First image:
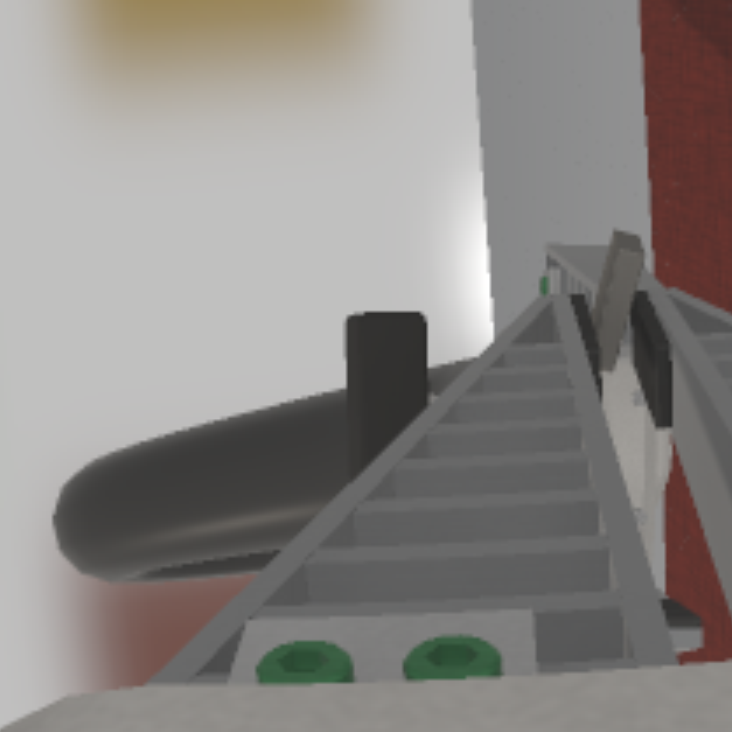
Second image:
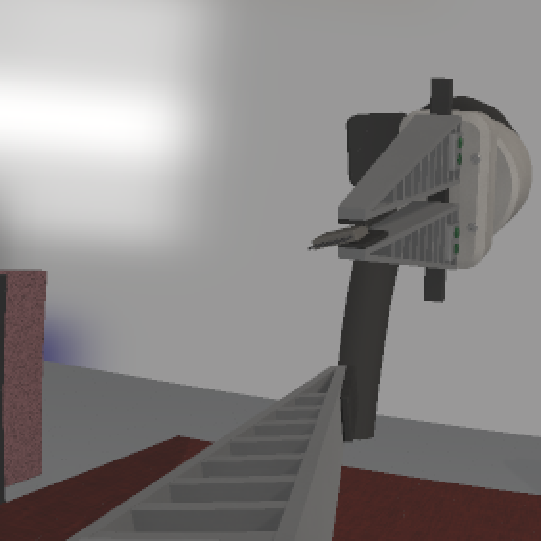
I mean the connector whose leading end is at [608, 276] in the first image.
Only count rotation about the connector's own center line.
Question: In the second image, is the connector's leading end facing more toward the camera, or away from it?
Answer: toward
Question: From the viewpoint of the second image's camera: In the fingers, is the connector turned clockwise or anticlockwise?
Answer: anticlockwise
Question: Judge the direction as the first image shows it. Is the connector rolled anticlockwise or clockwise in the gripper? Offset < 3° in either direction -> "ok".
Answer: clockwise
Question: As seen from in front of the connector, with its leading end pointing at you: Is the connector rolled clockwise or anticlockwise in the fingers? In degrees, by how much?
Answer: 17° anticlockwise
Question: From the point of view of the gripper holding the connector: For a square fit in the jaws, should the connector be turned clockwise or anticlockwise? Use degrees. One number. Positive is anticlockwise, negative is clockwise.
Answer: 17
